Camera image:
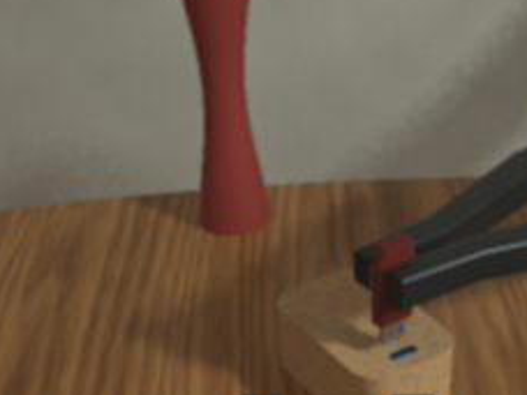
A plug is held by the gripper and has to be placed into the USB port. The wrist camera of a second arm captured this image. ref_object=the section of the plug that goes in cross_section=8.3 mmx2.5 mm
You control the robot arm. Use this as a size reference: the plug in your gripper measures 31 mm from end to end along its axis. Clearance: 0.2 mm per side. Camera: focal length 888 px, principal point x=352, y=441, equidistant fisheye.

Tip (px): x=392, y=338
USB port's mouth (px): x=402, y=352
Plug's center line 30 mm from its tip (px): x=394, y=244
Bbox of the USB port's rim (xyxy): [389, 345, 416, 359]
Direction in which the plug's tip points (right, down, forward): [0.01, 0.73, 0.68]
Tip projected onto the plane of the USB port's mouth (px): x=392, y=351
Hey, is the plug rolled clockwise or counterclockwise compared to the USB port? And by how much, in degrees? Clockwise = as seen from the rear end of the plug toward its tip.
Unclear from this view: somewhere between 2° clockwise and 29° counterclockwise. I'd look again from closer, or from another side.
